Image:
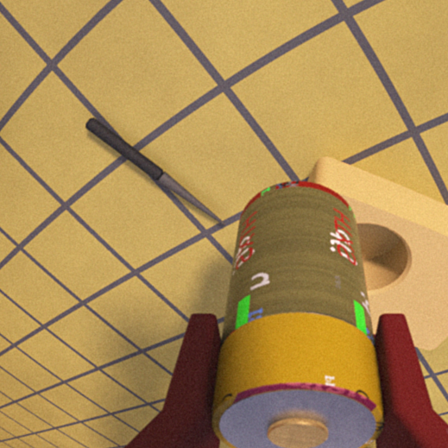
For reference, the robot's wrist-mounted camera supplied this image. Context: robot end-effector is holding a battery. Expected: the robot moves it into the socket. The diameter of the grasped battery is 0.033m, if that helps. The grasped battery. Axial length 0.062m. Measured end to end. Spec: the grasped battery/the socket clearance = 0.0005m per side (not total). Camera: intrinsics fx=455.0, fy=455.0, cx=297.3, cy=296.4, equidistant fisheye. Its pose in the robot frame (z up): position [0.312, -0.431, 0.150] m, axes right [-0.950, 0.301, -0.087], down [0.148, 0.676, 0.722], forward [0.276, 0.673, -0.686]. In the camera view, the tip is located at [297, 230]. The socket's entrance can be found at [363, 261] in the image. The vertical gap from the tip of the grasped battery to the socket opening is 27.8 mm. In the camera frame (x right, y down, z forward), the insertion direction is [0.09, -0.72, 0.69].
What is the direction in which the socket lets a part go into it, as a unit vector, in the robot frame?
[0.00, 0.00, -1.00]
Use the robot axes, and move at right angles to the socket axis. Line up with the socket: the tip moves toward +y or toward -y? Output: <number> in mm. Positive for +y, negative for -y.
+40.1
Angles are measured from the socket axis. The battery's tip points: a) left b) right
a
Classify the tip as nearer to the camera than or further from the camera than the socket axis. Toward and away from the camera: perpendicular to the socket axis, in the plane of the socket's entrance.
nearer
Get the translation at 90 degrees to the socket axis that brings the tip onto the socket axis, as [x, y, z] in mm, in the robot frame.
[-10.7, 40.1, 0.0]
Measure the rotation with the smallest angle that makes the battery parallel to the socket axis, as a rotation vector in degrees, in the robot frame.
[1, 5, 0]
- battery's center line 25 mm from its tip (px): [297, 294]
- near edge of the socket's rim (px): [366, 226]
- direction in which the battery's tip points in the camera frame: [0.00, -0.72, 0.69]
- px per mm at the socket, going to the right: 2.7
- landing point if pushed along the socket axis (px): [305, 178]
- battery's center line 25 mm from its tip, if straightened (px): [288, 294]
